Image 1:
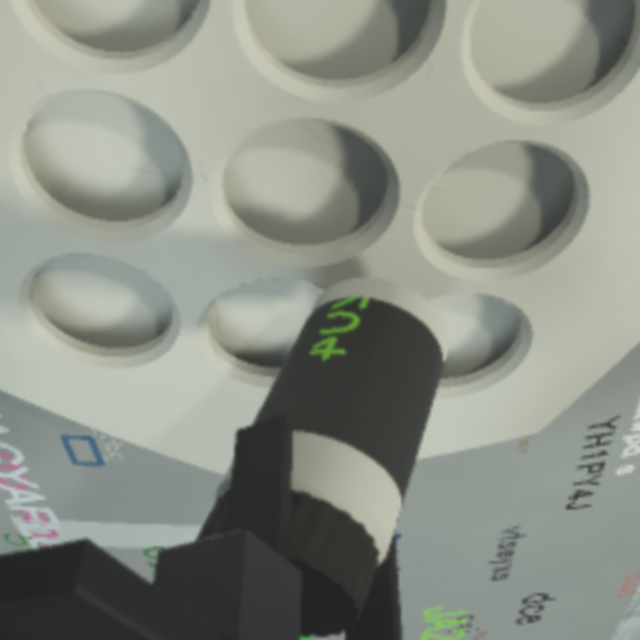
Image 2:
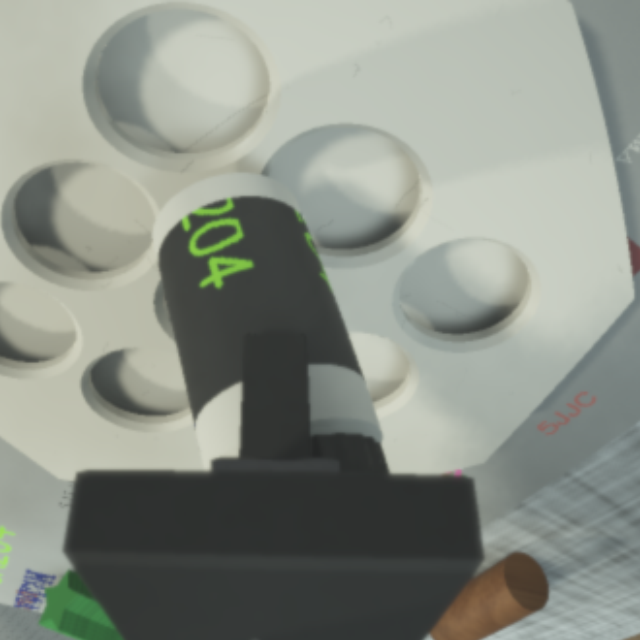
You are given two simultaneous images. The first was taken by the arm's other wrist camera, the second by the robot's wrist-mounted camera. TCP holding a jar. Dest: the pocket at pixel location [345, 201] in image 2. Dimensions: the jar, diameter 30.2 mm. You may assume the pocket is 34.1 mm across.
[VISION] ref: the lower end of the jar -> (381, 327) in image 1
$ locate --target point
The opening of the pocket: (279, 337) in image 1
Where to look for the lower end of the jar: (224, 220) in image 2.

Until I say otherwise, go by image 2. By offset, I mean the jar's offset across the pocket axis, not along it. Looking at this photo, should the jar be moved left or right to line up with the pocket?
It should be moved right.
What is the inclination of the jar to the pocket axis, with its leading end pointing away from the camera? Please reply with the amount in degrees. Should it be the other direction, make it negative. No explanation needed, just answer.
-14
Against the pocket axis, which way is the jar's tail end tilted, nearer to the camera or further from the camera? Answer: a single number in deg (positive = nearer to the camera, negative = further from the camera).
-14
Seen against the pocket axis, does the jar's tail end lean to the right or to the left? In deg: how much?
Right, 14 degrees
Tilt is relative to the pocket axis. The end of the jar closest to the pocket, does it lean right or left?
It leans left.
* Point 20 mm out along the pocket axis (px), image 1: (278, 404)
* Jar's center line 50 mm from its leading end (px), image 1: (307, 508)
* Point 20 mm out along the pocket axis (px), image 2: (354, 256)
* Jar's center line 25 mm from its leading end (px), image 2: (254, 316)
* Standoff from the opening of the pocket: 9.0 mm
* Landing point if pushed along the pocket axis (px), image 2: (226, 197)
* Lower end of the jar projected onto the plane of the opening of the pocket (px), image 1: (377, 298)
